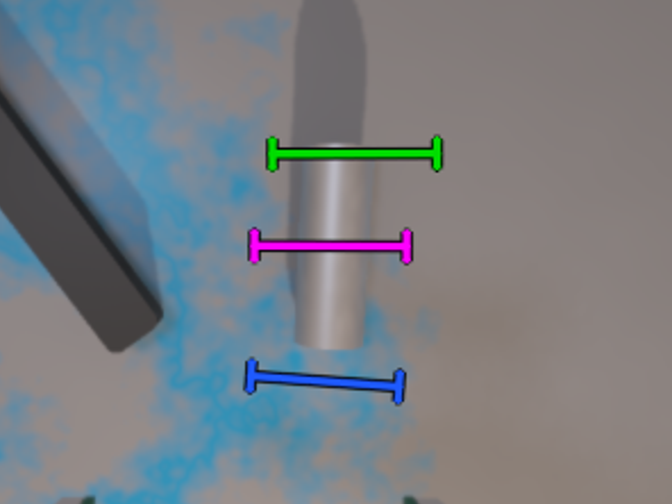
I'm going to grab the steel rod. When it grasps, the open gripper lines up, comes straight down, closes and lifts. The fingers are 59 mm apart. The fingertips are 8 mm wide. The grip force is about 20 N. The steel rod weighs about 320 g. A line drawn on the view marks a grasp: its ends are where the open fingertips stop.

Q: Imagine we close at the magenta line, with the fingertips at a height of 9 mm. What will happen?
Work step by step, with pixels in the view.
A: Open fingertips: (254, 245) and (406, 246)
Way in: clear.
The fingers overlap it by 17 mm from their tips.
Width at the pads: 26 mm
Once gripped, the pads press on it head-on.
Weight: about 320 g
Center of mass: (333, 248), 1 mm horizontally from the middle of where it's gripped
The pads can hold that.
Answer: It's held firmly, and lifts cleanly.
